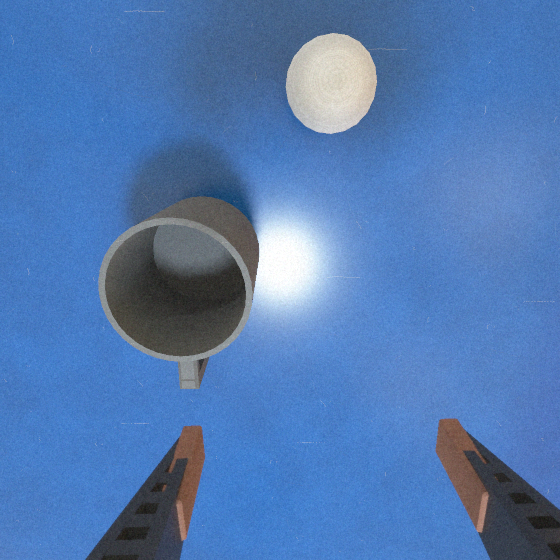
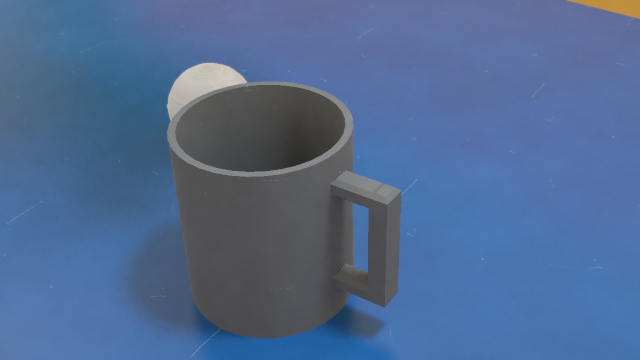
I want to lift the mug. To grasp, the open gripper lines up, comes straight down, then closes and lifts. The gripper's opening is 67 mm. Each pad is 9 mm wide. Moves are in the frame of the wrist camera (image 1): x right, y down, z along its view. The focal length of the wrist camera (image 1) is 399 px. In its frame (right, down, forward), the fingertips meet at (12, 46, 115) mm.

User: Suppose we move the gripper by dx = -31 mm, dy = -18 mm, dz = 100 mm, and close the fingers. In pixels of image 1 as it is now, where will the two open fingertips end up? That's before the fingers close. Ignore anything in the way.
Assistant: (182, 332) and (306, 329)

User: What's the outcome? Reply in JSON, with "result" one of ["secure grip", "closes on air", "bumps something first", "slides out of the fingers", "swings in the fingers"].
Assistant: {"result": "closes on air"}
